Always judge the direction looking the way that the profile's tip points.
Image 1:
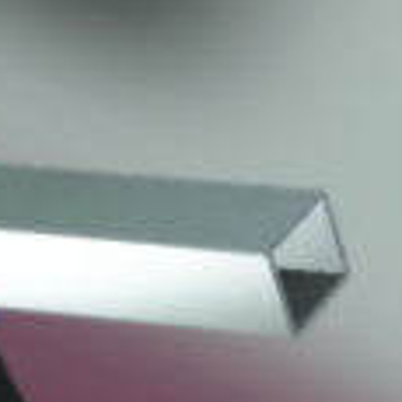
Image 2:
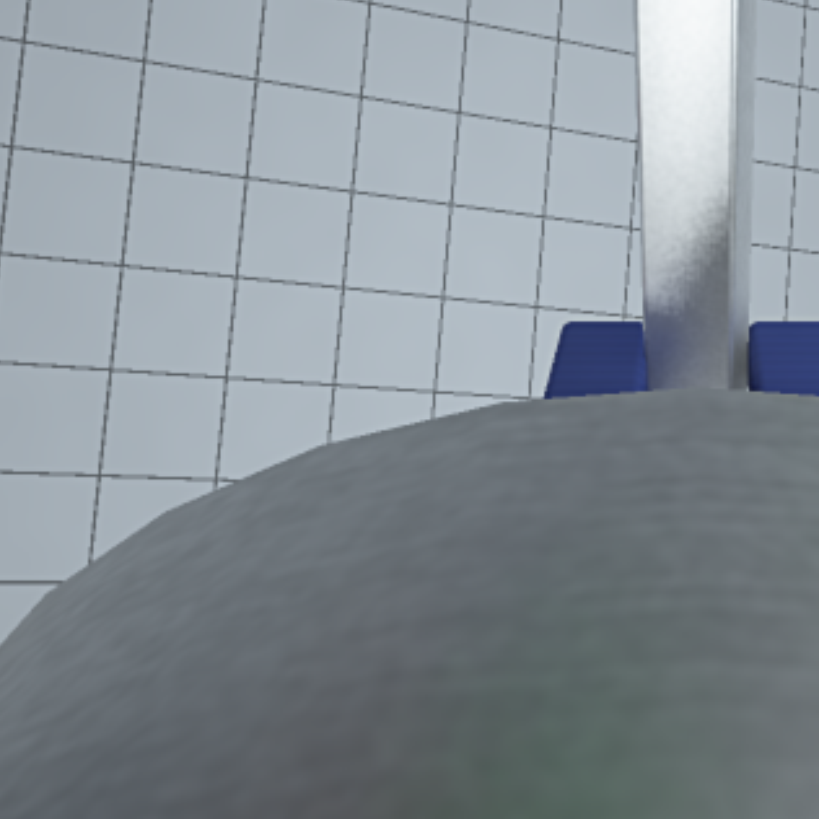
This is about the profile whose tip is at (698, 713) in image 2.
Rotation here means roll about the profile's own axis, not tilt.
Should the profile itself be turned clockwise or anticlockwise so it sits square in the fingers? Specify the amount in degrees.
14° anticlockwise
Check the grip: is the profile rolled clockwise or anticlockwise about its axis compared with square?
Clockwise
